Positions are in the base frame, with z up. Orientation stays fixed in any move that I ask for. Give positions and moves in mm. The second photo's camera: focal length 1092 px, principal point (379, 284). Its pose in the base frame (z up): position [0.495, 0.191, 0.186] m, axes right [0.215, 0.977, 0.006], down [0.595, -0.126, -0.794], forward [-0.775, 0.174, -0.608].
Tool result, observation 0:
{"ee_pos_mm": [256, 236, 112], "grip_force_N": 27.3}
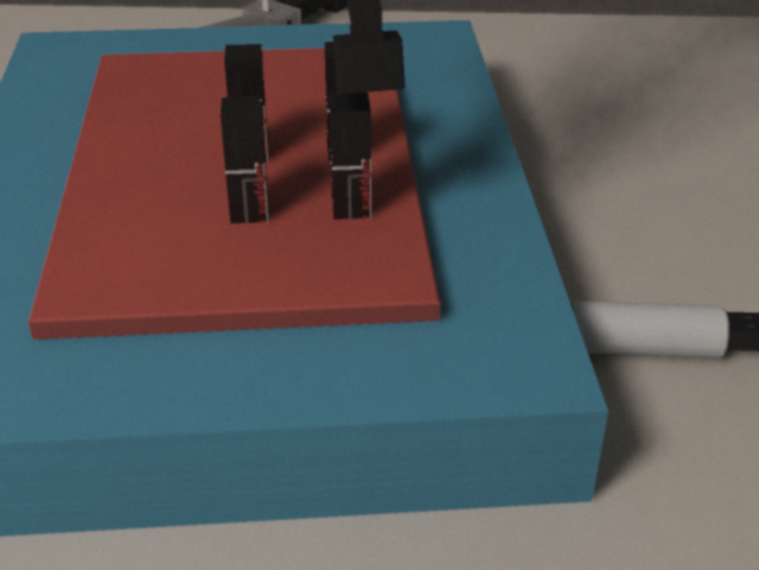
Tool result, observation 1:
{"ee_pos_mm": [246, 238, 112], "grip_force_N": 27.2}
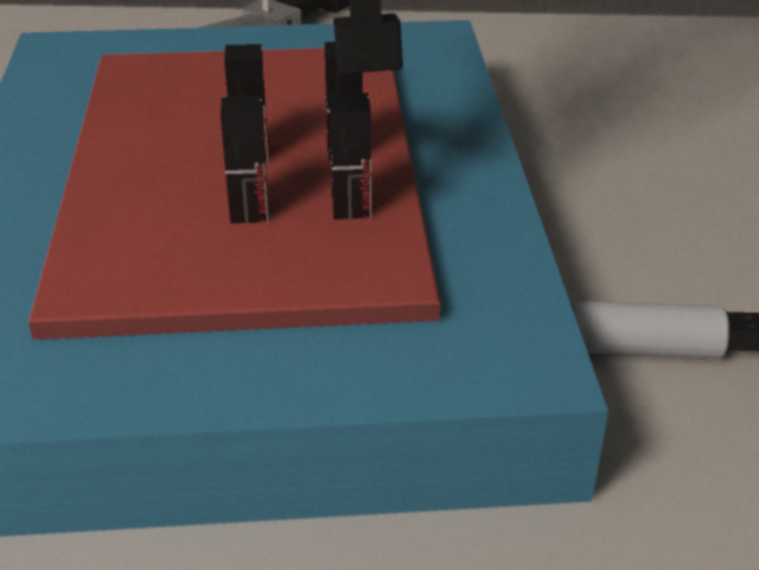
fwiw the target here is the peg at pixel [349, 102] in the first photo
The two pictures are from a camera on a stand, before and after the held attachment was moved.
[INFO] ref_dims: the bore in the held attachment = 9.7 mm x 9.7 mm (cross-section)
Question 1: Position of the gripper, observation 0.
[256, 236, 112]
